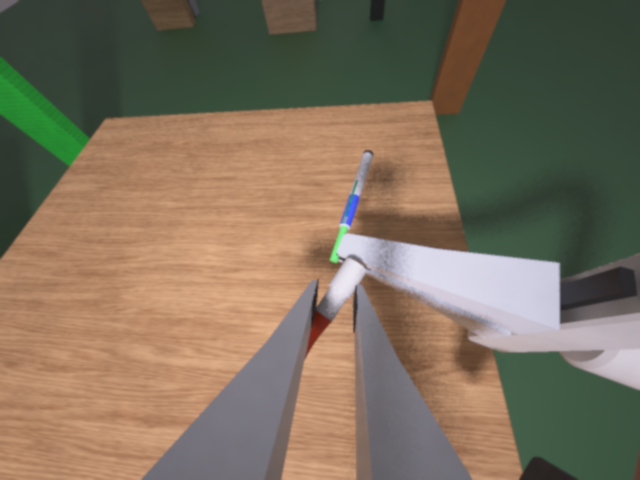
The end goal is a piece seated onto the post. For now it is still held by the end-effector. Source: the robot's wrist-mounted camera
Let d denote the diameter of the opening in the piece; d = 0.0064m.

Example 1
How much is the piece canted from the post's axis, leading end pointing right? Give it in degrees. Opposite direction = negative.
16

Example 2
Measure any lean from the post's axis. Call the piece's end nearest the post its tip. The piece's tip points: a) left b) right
b
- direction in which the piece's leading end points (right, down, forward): [0.56, -0.80, 0.22]
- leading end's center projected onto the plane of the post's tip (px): x=357, y=261

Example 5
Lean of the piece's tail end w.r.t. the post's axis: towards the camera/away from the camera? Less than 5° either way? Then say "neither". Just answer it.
away
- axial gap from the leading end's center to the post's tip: 2.6 mm

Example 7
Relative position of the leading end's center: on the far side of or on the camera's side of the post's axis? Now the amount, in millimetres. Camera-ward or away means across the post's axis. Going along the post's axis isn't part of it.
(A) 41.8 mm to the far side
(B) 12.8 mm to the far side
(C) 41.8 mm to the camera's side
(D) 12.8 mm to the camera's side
D

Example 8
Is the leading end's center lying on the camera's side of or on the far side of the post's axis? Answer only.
camera's side

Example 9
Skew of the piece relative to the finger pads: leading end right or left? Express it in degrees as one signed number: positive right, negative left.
28
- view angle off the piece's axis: 77°
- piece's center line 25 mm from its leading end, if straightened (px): x=346, y=299
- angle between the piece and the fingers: 56°
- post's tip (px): x=333, y=260
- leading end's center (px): x=356, y=264
